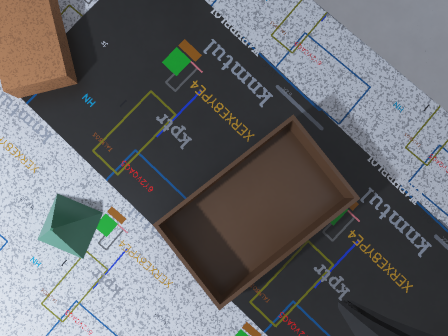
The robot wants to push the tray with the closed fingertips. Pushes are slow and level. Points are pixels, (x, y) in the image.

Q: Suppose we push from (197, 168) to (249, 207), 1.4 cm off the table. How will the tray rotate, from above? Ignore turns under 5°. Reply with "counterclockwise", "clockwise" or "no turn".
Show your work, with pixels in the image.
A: In the image, it goes mostly right.
The center of mass is at (255, 210).
The push's line passes through the center of mass.
Pushing right, through the center of mass, slides it with almost no turn.
Answer: no turn
